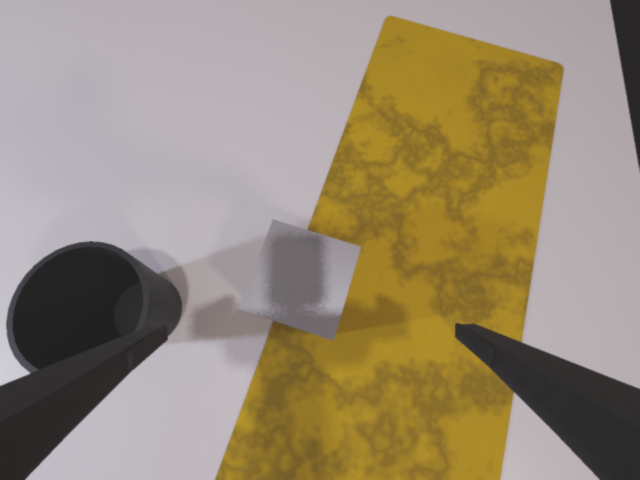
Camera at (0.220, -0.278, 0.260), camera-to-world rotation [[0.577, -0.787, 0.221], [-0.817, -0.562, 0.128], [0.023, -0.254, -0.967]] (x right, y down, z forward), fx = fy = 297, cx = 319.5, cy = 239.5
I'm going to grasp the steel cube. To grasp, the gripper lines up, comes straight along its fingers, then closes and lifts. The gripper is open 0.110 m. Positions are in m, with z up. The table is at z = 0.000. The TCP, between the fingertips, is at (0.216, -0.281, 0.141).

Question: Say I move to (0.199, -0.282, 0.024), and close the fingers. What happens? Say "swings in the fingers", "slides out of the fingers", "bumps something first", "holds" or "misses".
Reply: misses

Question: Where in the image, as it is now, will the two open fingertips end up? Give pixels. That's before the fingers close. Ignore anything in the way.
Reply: (226, 345) and (373, 344)

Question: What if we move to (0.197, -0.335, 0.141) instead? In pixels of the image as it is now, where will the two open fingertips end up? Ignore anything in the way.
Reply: (247, 475) and (562, 468)

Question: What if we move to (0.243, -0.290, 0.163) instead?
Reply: (211, 282) and (544, 280)

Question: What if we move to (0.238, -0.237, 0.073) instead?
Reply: (189, 256) and (362, 255)

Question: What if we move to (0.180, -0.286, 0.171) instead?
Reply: (26, 473) and (455, 464)
